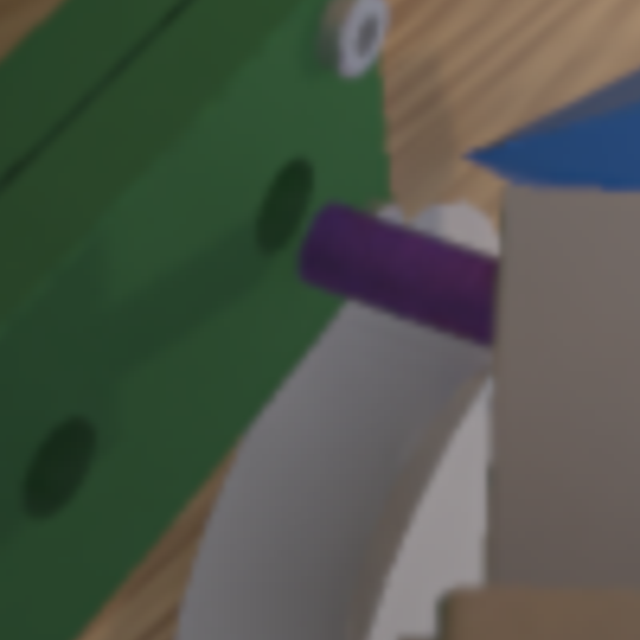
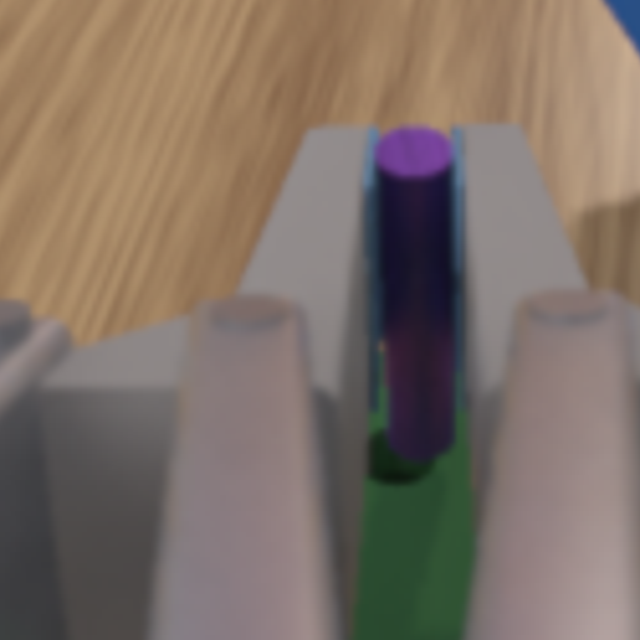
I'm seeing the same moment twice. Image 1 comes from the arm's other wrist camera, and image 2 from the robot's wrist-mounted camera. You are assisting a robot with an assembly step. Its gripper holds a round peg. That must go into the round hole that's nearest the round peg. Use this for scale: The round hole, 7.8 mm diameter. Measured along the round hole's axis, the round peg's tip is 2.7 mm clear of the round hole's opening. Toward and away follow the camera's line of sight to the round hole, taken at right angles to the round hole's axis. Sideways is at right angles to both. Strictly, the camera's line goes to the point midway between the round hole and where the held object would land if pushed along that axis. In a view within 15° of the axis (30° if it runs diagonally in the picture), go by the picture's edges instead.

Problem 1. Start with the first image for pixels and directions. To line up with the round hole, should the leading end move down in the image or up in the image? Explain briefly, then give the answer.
Leading end at (320, 242), round hole at (285, 205)
Gap along the axis ≈ 2.7 mm
Pushed straight in, it lands at (286, 230)
Its miss has a component of 22.3 px down in the image
Scale that way ≈ 13.39 px/mm
Offset = 22.3 / 13.39 = 1.7 mm
Answer: Up
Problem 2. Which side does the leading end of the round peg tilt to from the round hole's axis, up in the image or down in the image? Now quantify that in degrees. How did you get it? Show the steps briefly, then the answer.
Leading end at (320, 242)
10 mm back along its center line: (451, 289)
If it were straight, that would be at (451, 289)
The difference has a component of 0.0 px down in the image
At about 13.75 px/mm, that's 0.0 / 13.75 = 0.0 mm
Its rear end leans asin(0.0 / 10) = 0° that way
Answer: 0°
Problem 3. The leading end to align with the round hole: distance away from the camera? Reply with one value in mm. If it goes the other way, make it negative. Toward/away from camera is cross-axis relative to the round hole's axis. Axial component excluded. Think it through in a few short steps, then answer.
The first image: leading end at (320, 242), round hole at (285, 205)
The second image: leading end at (421, 435), round hole at (397, 455)
Let g be the gap along the axis, d the offset away from the first image's camera, and s the offset downward in the first image
s ≈ 1.7 mm
In the first image it looks 3.2 mm out along the axis: 0.92 g + 0.39 d = 3.2
In the second image it looks 2.5 mm across the axis (right is positive): 0.72 d + 0.69 s = 2.5
Solving: g = 2.7 mm, d = 1.8 mm
Answer: -1.8
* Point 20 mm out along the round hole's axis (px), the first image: (552, 297)
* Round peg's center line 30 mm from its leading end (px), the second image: (415, 195)
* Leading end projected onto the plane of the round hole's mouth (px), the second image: (422, 454)
